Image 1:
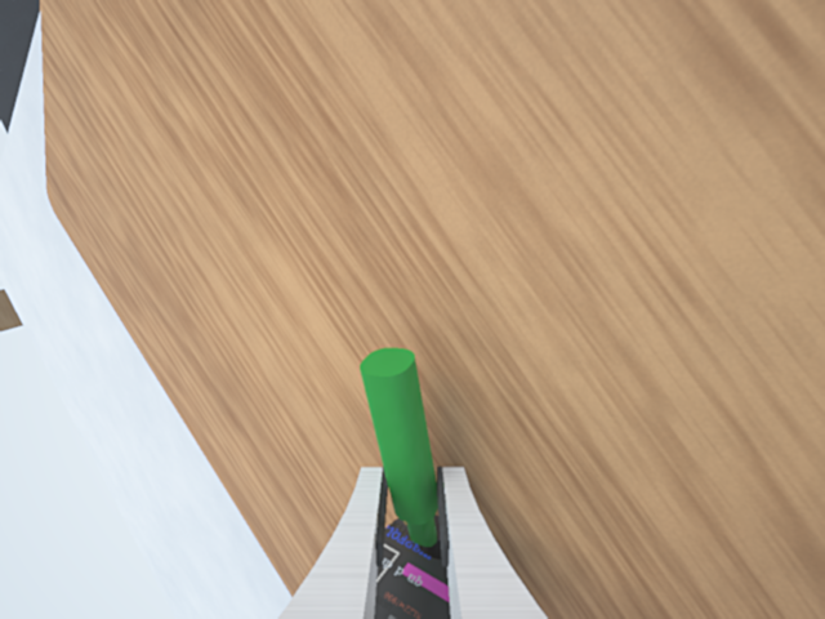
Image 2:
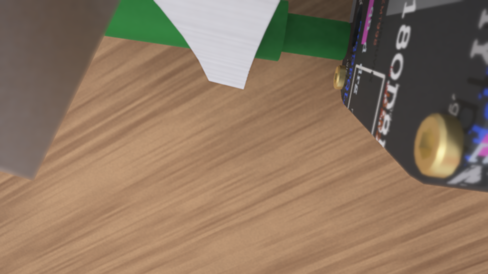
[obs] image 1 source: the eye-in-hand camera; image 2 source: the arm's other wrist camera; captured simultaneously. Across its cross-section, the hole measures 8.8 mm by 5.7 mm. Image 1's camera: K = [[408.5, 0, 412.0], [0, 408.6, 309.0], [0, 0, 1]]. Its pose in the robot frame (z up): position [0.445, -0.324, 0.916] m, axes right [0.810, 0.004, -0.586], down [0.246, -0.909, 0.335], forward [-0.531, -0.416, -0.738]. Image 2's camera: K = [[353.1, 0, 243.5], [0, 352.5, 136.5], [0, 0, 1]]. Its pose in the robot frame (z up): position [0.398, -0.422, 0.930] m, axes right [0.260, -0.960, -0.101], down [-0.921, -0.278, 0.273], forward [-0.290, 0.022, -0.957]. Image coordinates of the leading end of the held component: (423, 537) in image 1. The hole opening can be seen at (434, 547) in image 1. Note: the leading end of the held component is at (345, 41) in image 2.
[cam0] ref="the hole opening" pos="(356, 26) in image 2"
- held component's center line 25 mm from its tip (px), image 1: (411, 476)
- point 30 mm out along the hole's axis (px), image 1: (421, 464)
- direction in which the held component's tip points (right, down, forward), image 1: [0.15, 0.90, 0.42]
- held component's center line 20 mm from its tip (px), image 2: (255, 28)
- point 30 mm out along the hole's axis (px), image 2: (220, 11)
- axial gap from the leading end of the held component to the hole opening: 1.8 mm
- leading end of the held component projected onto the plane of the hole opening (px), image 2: (353, 42)
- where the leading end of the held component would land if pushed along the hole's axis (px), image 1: (424, 542)
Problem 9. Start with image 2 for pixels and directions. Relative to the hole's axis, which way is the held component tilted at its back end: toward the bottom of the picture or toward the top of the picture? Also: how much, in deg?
2° up
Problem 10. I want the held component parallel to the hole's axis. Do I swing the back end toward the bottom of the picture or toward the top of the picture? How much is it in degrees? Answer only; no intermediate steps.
2° down
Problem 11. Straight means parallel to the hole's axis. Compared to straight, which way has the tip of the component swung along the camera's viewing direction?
Away from the camera
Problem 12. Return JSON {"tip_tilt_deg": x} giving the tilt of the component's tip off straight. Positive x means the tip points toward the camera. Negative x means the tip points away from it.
{"tip_tilt_deg": -5}
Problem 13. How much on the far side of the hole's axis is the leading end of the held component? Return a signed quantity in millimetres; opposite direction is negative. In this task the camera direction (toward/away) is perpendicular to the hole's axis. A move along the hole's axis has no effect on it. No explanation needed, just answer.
0.0
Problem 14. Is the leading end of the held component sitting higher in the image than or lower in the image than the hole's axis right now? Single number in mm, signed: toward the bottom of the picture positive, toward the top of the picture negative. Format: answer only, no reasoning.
3.5
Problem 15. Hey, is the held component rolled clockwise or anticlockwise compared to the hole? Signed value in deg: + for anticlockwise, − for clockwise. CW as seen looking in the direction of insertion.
12
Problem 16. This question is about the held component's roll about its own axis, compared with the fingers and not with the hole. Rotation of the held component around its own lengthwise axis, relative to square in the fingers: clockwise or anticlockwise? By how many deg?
23° clockwise
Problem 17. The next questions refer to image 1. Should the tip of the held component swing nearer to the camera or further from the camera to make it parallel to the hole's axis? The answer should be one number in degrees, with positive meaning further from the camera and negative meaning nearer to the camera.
-6
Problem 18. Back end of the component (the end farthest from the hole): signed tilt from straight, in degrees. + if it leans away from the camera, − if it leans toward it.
-6°
